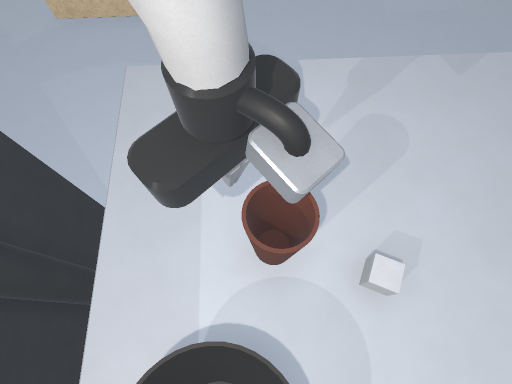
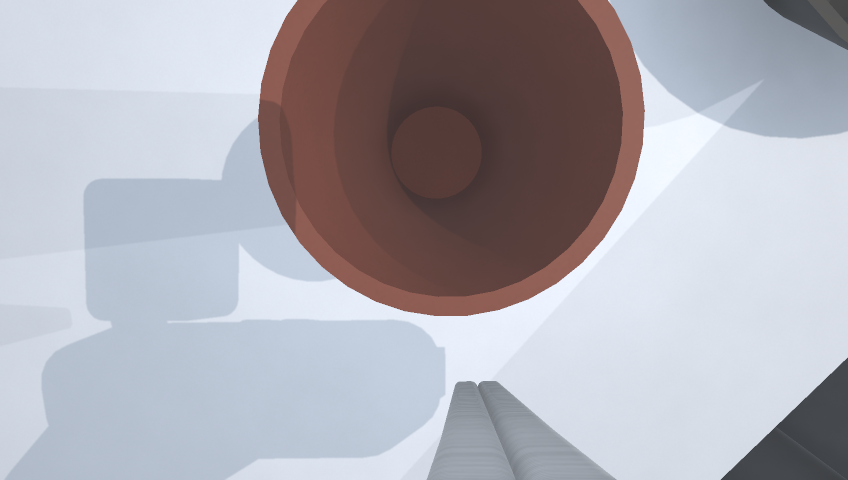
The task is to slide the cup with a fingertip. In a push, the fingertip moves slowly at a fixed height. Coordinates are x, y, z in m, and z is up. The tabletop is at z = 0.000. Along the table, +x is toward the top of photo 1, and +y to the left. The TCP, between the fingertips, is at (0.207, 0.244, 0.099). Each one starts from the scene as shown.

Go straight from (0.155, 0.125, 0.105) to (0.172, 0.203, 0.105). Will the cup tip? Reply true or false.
true

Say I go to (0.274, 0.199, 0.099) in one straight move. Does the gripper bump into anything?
No

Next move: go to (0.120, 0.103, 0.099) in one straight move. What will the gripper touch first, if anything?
The cup

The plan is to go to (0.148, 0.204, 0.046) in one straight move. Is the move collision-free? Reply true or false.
false

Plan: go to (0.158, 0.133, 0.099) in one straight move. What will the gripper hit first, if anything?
The cup
